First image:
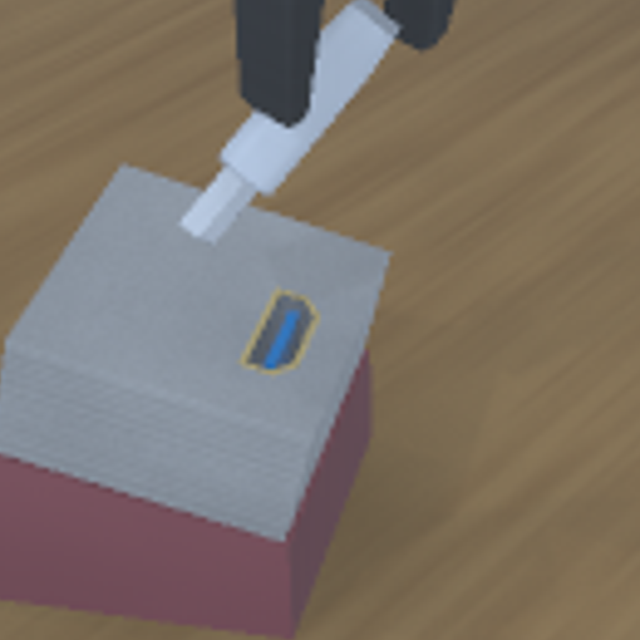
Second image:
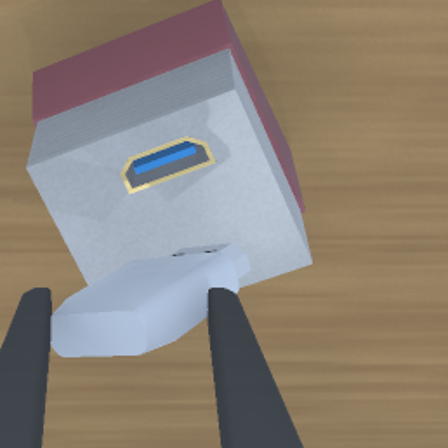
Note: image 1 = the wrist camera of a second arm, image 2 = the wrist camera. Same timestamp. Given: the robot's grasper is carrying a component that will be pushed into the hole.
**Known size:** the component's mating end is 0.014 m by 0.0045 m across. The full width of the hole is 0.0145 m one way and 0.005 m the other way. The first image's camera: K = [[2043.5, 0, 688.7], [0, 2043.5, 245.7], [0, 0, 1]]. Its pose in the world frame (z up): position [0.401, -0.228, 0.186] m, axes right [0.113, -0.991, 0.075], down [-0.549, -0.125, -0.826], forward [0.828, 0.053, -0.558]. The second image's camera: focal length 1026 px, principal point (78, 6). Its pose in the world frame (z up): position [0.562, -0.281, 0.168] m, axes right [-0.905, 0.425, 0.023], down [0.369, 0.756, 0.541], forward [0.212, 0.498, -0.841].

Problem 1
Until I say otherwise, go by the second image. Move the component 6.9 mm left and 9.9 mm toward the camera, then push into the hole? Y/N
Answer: No. Swing the component's rear end 31 degrees right and 13 degrees away from the camera, pivoting on its leading end. Then make that move, and guide it straight in.
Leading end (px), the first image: (203, 226)
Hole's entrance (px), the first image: (283, 333)
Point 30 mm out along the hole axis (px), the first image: (334, 135)
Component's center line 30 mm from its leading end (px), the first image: (366, 28)
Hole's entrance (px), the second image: (165, 162)
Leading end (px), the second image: (210, 258)
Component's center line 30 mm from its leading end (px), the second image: (103, 329)
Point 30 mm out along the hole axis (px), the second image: (165, 265)
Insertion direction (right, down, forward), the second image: [0.08, -0.35, 0.93]
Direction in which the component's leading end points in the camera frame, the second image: [0.60, -0.13, 0.79]
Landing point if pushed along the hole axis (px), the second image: (207, 212)
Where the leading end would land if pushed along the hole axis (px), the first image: (183, 317)
